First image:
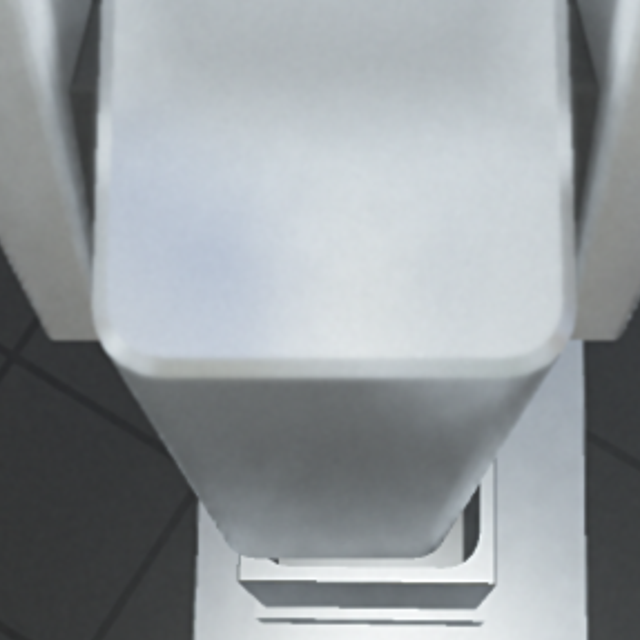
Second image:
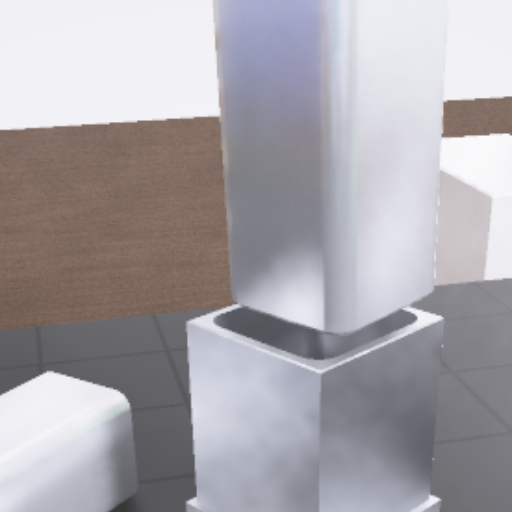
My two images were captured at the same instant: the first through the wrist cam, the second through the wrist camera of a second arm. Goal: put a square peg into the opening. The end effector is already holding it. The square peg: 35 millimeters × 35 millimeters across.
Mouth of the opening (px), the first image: x=368, y=456
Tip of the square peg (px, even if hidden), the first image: x=334, y=448
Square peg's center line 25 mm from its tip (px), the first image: x=334, y=412
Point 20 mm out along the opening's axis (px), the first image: x=366, y=429
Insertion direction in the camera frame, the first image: [0.04, 0.16, 0.99]
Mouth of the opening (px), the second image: x=314, y=318
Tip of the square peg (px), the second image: x=332, y=297
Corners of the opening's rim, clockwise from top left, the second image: x=202, y=320, x=310, y=281, x=427, y=316, x=319, y=364
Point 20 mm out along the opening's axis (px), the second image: x=315, y=230
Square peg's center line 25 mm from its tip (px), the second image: x=331, y=185
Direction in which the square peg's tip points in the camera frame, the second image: [0.06, 0.86, 0.51]
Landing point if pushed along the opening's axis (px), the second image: x=332, y=313
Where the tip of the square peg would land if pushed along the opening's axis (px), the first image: x=335, y=453
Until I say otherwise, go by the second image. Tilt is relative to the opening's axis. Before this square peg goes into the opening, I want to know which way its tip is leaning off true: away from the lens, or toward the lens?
Away from the lens
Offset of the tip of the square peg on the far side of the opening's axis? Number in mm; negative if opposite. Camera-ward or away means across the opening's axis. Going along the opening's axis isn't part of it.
3.6
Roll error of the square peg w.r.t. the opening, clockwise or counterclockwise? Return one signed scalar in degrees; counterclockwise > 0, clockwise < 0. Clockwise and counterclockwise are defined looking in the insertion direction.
1
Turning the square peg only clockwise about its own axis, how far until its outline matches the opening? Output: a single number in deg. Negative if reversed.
1
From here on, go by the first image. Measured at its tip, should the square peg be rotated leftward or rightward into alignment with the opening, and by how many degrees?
Rightward, 2°
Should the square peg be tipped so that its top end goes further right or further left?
left
